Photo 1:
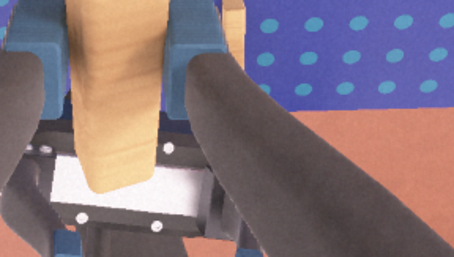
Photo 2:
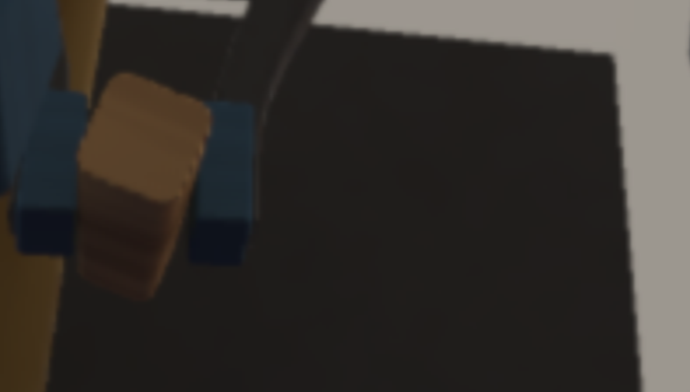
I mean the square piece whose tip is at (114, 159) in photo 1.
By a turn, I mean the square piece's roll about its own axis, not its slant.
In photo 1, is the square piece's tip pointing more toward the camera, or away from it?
away

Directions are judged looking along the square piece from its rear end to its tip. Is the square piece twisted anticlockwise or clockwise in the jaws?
anticlockwise
